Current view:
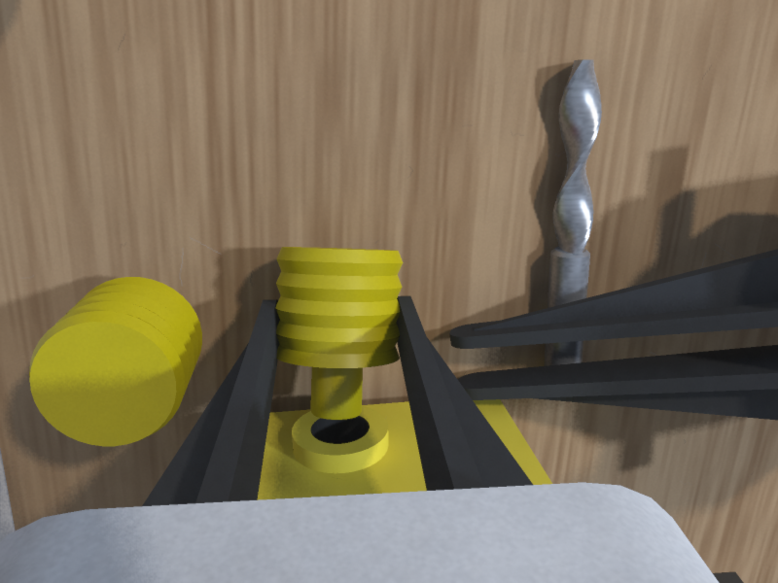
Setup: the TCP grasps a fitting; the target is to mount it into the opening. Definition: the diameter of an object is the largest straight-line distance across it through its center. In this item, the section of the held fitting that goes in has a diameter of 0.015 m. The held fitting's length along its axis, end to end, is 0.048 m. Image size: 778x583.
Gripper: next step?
Swing the fitting's back end 4 deg to the left and 14 deg toward the viewer, pivoting on its tip. Shift the fitting 1 mm to the right and 2 mm toward the viewer. Then push it straight in.

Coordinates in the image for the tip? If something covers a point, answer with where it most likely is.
(336, 412)

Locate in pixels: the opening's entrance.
(340, 427)

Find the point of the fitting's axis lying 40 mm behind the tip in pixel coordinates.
(339, 277)

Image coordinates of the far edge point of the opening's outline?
(339, 413)

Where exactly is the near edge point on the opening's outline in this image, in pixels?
(341, 442)

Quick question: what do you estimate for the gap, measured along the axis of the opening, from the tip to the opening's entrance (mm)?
4 mm

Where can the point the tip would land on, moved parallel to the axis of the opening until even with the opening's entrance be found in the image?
(336, 424)
